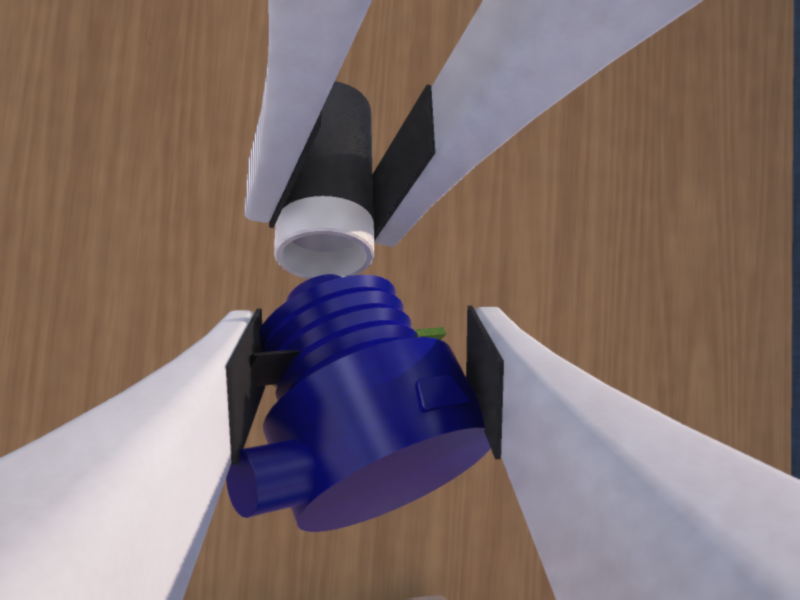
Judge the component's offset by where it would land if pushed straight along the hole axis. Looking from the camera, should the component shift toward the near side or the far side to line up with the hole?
Near side
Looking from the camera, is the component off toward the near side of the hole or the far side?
Far side
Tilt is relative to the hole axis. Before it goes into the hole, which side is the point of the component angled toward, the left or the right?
It's angled toward the left.
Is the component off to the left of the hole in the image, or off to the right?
It's off to the left.
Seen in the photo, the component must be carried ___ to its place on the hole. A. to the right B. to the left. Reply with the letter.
A
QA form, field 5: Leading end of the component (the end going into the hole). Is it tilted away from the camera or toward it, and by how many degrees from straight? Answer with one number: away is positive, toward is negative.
3°
